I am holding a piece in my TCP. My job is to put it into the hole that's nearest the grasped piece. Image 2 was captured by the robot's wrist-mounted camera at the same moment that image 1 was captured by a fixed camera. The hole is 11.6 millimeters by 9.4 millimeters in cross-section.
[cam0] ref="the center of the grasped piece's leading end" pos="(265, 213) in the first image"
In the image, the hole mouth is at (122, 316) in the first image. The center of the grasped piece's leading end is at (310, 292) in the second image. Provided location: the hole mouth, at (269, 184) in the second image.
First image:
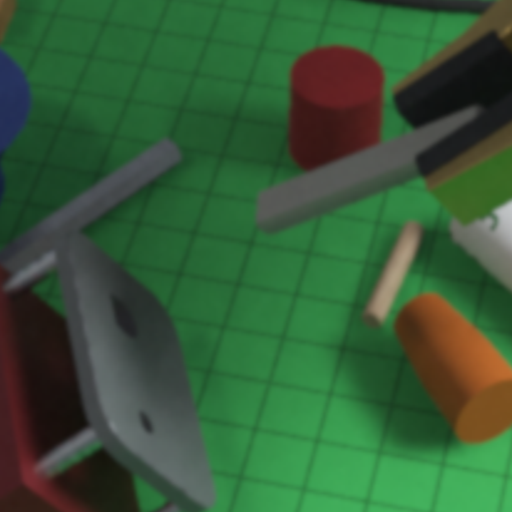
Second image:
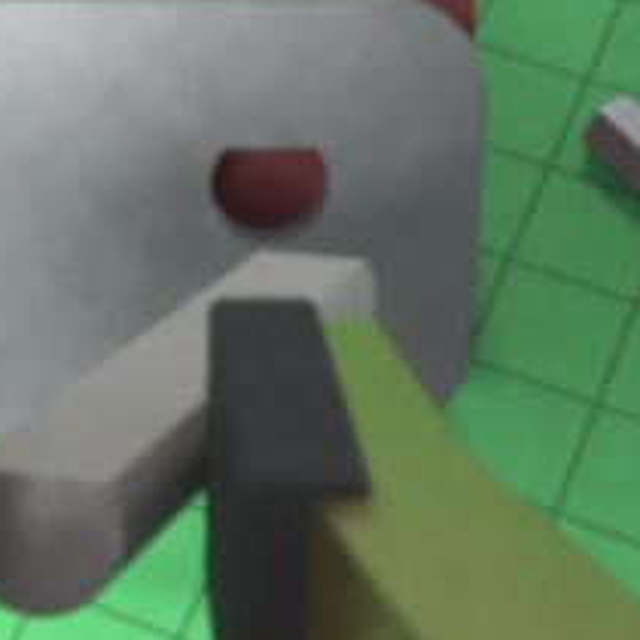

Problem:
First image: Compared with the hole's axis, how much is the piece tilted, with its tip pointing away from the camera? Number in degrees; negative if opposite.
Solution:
18

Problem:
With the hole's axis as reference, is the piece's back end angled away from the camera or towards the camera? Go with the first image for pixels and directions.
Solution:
towards

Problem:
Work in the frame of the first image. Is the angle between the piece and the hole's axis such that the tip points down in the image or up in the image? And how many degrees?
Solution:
up, 10°

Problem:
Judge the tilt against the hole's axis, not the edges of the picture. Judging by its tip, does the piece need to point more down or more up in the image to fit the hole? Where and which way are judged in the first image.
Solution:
down

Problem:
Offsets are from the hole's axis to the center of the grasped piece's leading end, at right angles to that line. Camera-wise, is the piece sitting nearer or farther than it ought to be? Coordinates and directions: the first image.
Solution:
nearer

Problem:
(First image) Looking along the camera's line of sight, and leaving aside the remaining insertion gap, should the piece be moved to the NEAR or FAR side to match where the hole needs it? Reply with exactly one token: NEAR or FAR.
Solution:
FAR
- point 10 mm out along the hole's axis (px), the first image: (156, 293)
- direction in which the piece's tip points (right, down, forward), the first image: [-0.78, 0.37, 0.50]
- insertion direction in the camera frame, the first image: [-0.81, 0.55, 0.21]
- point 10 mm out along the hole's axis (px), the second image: (277, 212)
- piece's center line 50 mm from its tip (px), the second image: (97, 472)
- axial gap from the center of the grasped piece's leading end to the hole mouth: 42.7 mm
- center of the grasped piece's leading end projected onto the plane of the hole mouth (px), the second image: (268, 158)
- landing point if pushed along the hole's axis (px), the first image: (115, 311)
